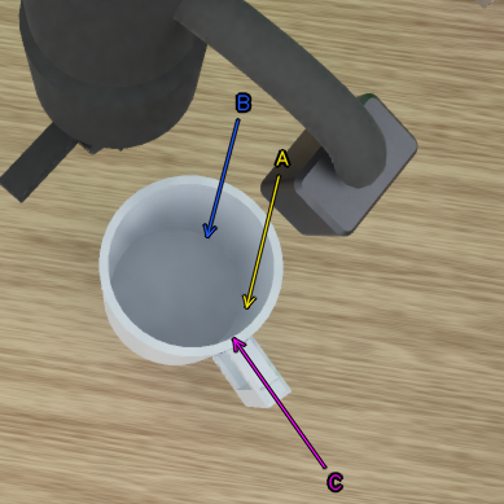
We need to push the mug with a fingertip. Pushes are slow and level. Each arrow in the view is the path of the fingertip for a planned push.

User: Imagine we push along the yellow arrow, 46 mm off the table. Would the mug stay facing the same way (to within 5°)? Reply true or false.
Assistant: false
